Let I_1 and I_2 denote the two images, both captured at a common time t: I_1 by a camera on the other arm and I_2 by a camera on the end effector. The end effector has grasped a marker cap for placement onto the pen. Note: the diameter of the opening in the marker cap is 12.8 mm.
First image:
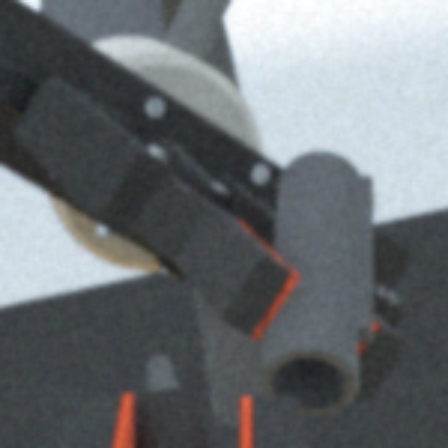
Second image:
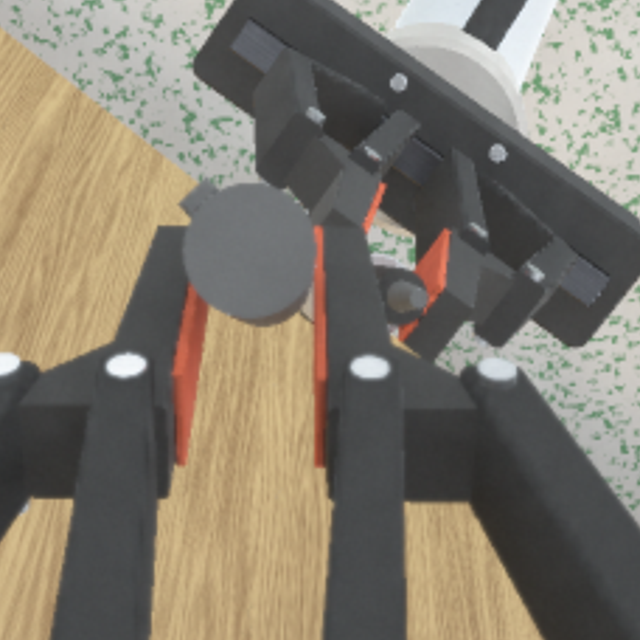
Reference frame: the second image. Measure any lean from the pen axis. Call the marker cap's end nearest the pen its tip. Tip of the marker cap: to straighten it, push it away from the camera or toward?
Toward

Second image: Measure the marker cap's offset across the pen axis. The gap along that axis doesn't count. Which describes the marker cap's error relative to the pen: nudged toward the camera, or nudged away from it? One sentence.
It's nudged toward the camera.
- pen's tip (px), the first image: [158, 361]
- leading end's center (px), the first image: [309, 384]
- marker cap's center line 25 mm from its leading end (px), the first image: [315, 281]
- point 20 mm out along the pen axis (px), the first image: [144, 266]
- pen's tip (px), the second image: [419, 298]
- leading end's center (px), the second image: [263, 276]
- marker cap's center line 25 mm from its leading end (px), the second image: [258, 266]
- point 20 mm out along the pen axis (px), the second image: [465, 302]
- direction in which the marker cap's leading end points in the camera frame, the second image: [0.01, 0.23, 0.97]
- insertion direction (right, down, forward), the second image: [-0.25, 0.15, 0.96]
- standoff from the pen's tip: 2.2 mm
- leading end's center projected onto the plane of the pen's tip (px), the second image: [260, 276]
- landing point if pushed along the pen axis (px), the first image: [311, 395]
